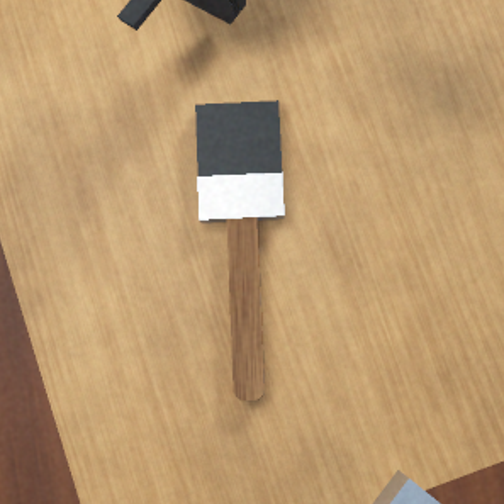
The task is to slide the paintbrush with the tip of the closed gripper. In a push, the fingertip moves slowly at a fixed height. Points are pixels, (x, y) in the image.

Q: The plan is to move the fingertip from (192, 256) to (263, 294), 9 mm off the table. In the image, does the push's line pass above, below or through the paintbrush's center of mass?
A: Below it

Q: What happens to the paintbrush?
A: It slides, and turns counterclockwise by about 20° (seen from above).
